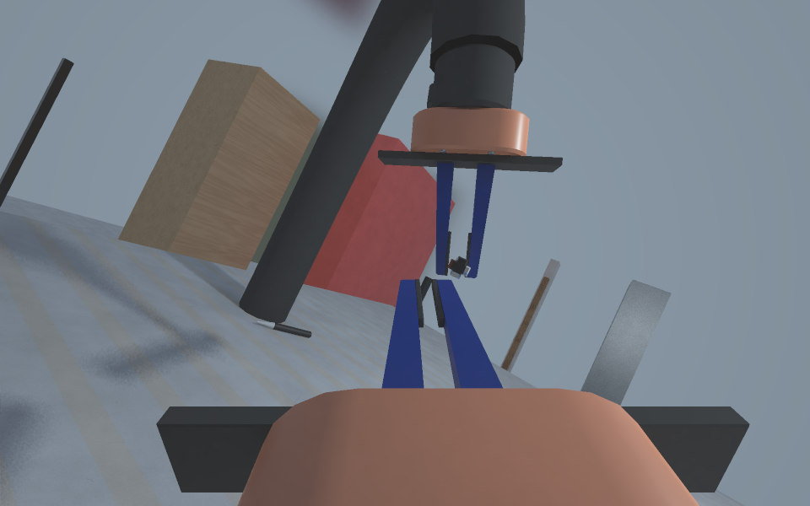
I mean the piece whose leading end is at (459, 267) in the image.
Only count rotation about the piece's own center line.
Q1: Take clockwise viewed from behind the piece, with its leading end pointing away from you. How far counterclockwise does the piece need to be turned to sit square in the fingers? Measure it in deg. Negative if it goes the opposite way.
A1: -20.2

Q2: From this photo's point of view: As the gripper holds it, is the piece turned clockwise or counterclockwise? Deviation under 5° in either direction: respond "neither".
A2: clockwise

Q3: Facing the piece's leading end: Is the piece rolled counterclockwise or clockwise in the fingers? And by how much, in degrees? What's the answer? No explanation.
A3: clockwise, 20.2°

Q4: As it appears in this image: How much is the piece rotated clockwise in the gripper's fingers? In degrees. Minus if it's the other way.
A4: 20.2
